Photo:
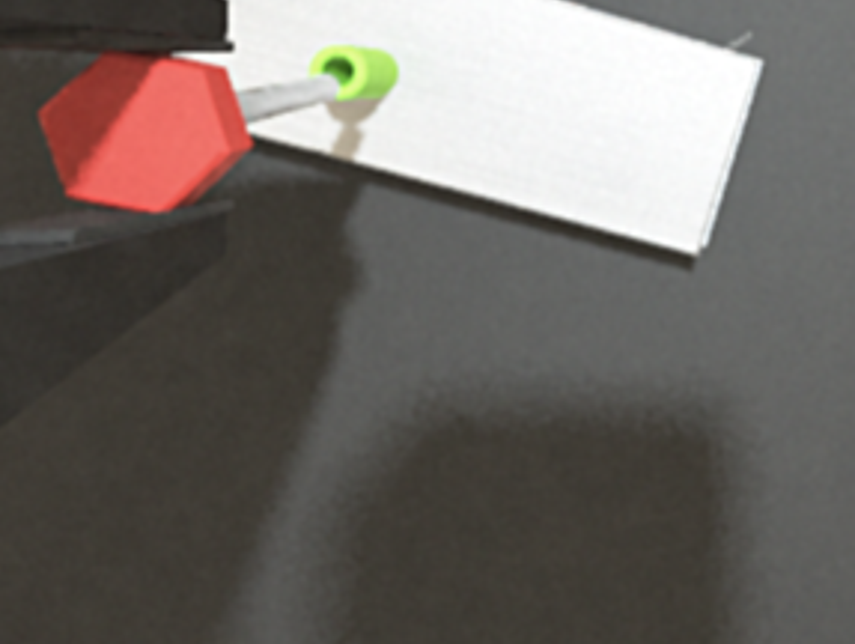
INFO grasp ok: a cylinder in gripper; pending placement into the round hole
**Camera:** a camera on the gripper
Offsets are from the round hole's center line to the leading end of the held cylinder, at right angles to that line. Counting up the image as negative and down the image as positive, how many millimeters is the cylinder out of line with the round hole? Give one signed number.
+2.4 mm
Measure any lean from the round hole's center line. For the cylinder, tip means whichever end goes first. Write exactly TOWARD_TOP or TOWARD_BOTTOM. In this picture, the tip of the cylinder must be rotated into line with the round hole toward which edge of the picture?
TOWARD_BOTTOM
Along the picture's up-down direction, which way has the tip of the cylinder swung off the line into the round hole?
Upward
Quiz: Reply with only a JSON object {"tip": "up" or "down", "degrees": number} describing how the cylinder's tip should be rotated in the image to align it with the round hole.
{"tip": "down", "degrees": 5}
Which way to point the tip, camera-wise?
Toward the camera.
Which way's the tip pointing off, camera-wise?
Away from the camera.
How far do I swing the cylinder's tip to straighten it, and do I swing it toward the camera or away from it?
2°, toward the camera
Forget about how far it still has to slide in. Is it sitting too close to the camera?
Yes
